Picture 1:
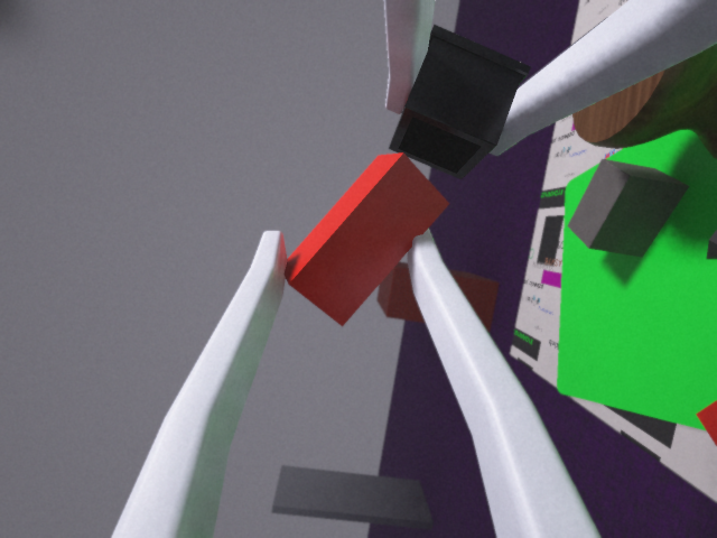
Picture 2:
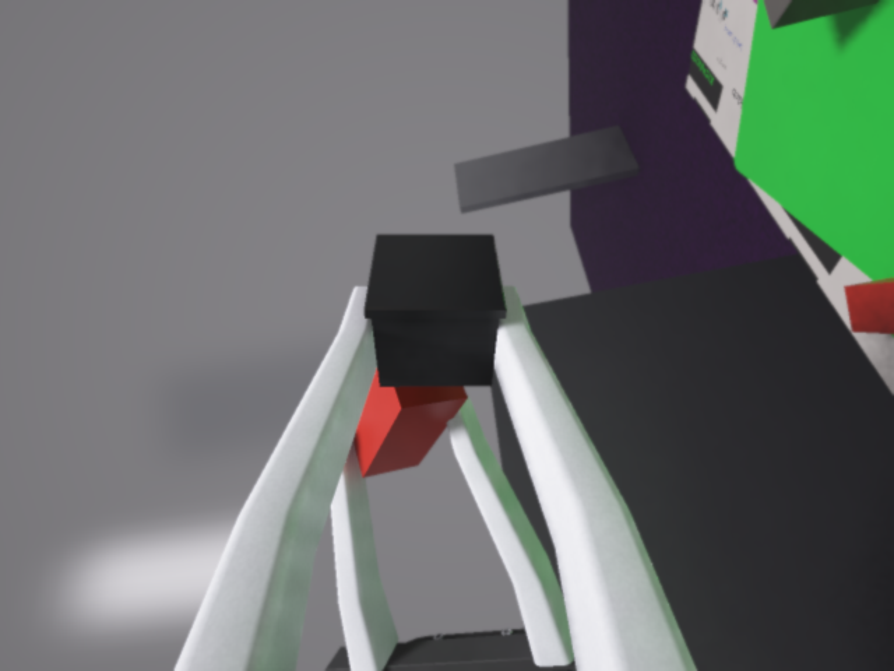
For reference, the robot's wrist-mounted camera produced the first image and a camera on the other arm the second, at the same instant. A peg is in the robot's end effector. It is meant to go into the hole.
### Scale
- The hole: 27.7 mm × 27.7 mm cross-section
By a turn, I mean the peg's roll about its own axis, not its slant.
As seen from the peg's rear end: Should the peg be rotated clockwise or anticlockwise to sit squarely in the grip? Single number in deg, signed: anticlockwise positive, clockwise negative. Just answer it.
+21
